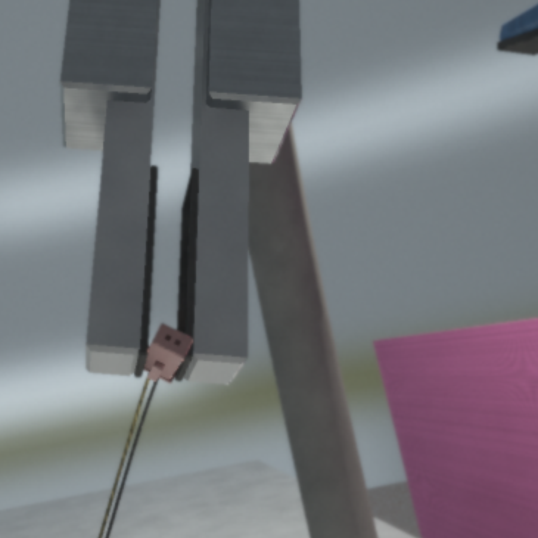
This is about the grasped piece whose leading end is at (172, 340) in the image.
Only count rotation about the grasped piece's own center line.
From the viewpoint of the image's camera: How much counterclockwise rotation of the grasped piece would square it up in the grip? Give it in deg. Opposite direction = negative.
23
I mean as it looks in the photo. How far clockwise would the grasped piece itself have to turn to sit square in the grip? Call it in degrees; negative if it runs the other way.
-23
